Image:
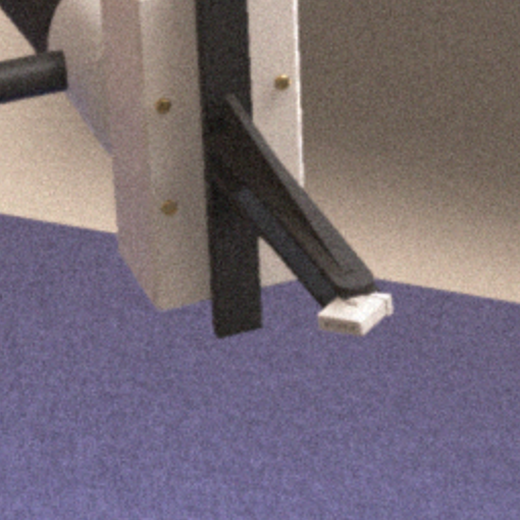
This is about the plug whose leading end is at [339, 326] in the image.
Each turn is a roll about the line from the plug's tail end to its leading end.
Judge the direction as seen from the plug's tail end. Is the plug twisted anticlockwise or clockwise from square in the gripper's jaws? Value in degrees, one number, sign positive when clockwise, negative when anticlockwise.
7
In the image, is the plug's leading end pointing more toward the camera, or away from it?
toward
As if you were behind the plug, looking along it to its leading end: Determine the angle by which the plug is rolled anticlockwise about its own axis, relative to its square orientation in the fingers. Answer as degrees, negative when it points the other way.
-7
